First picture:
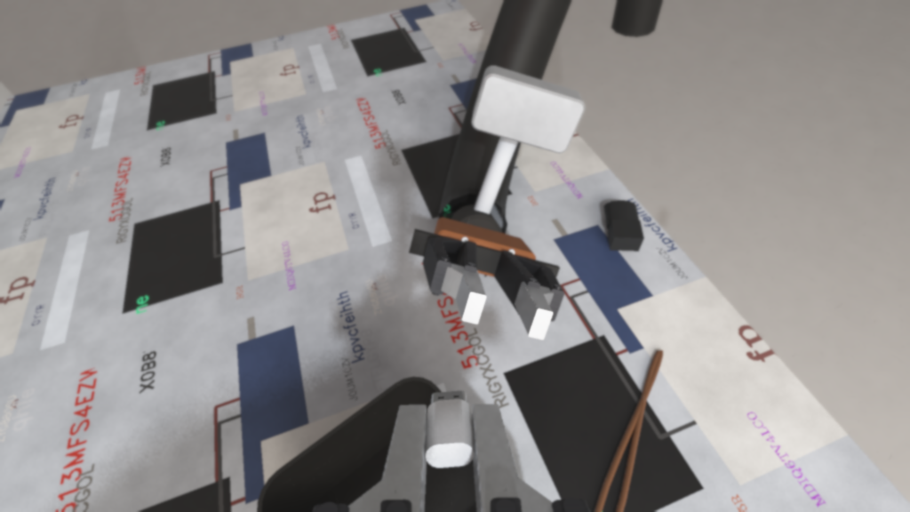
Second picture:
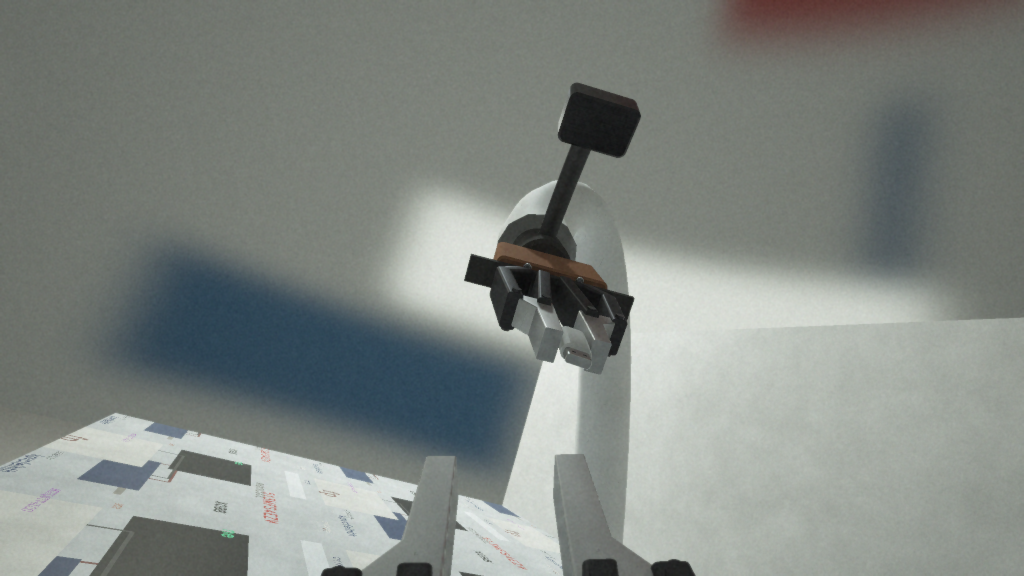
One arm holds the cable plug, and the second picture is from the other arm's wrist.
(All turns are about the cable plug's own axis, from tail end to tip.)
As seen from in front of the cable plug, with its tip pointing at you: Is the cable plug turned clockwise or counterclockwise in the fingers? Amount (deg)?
5° clockwise

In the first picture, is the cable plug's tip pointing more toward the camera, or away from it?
away

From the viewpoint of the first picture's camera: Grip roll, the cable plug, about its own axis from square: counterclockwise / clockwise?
counterclockwise

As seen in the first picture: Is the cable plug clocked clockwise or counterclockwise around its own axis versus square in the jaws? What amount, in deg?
5° counterclockwise
